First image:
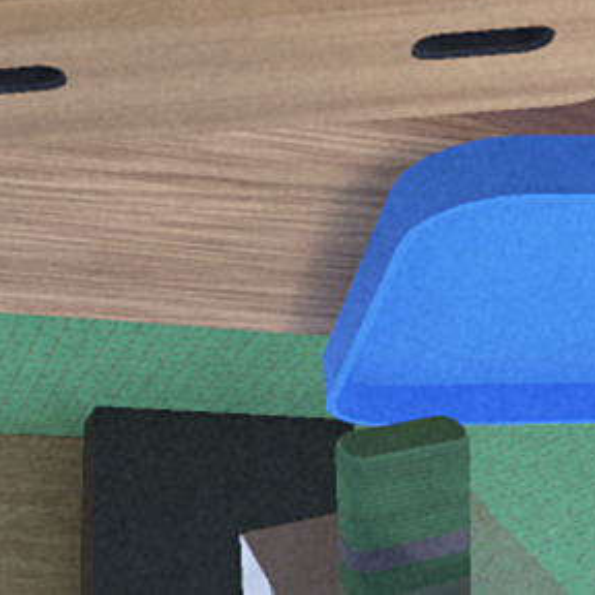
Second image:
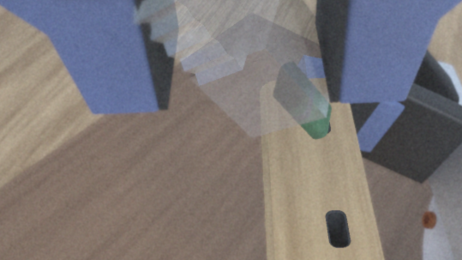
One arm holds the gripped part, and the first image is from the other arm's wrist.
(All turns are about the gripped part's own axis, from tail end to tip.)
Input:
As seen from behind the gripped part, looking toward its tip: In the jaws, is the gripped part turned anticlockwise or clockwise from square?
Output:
Clockwise
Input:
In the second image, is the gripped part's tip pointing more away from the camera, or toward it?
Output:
Away
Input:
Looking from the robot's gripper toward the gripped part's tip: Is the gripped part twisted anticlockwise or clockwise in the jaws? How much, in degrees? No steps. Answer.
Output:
Clockwise, 17.2°
